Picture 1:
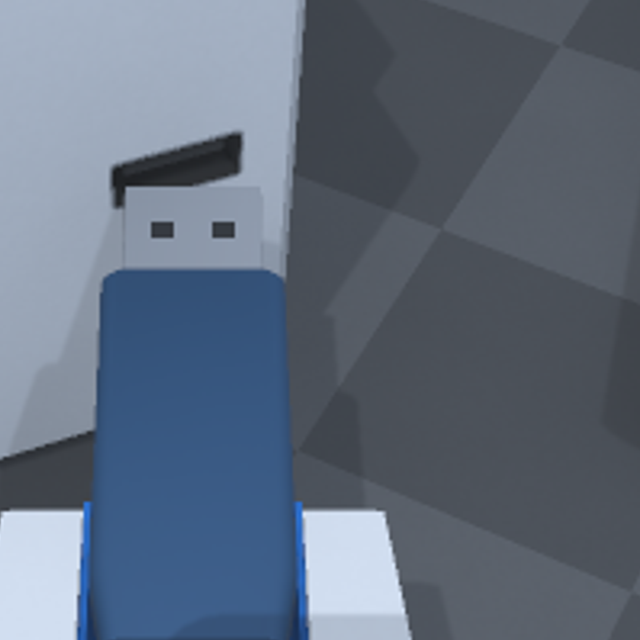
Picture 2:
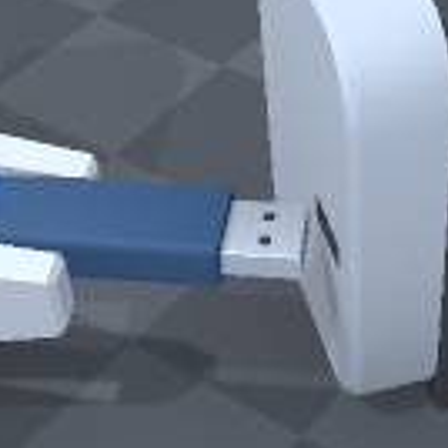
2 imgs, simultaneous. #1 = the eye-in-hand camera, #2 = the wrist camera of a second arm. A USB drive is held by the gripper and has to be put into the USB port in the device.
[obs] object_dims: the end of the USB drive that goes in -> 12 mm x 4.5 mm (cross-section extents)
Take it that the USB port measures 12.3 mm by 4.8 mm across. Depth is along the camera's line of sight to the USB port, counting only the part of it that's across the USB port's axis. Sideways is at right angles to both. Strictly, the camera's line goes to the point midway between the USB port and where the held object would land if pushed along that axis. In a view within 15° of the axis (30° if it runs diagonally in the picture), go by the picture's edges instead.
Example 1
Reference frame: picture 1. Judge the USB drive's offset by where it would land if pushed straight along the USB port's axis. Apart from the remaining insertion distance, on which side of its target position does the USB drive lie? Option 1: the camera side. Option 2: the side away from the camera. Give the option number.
2

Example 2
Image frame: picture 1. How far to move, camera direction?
0.9 mm toward the camera.

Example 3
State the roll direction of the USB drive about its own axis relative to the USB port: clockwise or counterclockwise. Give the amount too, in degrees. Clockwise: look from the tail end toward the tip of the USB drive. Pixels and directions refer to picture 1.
0°

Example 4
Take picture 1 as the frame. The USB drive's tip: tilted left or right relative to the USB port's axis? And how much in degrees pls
20° right

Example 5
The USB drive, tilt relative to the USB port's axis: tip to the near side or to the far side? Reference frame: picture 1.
Far side

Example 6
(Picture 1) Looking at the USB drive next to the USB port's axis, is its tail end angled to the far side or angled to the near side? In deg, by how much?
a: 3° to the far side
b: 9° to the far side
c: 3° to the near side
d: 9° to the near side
d

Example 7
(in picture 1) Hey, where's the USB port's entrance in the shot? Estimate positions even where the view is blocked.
[177, 169]

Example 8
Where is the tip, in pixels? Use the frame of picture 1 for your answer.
[192, 204]

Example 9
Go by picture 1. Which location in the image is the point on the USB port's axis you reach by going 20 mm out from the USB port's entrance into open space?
[265, 324]

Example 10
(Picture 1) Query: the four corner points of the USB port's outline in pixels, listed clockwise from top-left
[112, 166], [241, 131], [239, 172], [114, 208]

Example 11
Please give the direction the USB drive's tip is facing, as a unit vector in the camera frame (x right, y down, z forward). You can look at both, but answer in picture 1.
[0.00, -0.84, 0.54]

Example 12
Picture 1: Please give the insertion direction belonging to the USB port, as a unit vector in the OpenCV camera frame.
[-0.37, -0.79, 0.49]

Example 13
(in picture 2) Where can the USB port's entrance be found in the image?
[327, 231]

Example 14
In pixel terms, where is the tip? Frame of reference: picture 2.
[305, 241]

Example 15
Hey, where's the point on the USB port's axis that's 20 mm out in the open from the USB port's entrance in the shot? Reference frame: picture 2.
[198, 259]

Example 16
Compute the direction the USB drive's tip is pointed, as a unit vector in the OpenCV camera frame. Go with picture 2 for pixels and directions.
[0.99, 0.07, -0.08]

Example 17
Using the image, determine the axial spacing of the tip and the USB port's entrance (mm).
3.6

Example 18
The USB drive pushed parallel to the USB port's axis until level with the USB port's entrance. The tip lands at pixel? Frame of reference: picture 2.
[328, 236]

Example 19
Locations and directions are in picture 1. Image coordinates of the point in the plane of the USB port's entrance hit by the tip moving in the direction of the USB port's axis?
[177, 177]

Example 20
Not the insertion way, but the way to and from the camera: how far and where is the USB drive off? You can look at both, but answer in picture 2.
0.6 mm too far from the camera

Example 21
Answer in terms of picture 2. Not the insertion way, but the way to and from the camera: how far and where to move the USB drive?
0.6 mm closer to the camera
